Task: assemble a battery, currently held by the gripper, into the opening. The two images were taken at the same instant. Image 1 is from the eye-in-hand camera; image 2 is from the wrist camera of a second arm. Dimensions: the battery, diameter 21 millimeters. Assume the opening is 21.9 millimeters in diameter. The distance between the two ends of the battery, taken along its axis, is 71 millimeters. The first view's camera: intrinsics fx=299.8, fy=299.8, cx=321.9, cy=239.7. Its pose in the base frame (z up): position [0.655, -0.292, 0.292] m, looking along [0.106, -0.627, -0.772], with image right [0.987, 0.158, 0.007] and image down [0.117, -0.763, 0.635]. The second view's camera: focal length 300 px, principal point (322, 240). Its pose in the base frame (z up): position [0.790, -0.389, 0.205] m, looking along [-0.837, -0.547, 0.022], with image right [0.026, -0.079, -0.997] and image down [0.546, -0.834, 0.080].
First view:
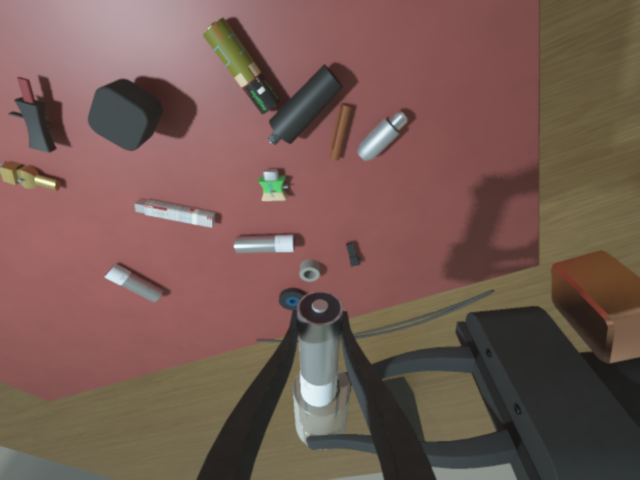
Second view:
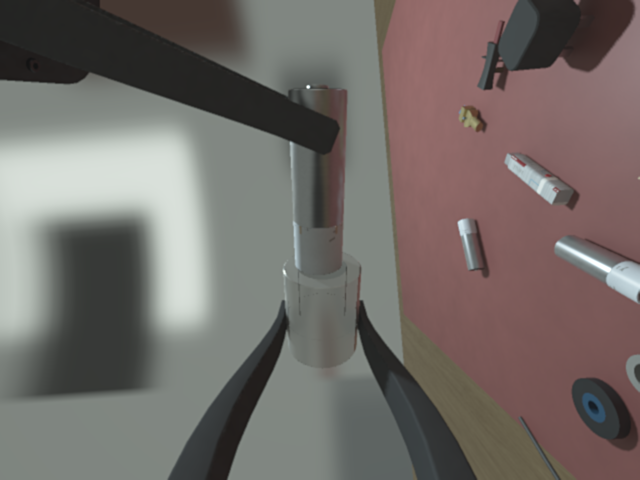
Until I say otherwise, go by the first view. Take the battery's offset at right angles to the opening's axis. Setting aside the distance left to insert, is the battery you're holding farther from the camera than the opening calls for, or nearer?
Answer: Nearer
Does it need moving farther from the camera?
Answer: Yes.
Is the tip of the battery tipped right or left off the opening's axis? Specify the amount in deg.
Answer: 0 degrees
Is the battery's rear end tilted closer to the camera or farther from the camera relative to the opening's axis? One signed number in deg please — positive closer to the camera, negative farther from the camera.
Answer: 0
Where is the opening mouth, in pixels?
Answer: (322, 386)
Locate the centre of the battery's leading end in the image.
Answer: (318, 388)
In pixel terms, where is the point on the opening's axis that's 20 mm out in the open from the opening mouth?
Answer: (322, 367)
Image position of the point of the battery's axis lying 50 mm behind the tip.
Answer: (319, 334)
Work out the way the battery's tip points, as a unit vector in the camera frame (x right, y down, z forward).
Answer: [-0.02, 0.82, 0.57]
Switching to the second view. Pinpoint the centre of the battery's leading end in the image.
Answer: (318, 263)
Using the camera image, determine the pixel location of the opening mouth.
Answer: (322, 266)
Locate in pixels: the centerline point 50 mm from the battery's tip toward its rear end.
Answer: (318, 148)
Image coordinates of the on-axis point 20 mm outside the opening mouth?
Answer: (322, 224)
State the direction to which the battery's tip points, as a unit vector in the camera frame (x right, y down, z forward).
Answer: [0.00, 0.91, 0.42]
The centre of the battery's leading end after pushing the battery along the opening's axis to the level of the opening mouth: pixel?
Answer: (318, 264)
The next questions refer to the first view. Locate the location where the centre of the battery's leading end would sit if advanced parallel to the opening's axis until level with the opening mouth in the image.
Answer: (318, 389)
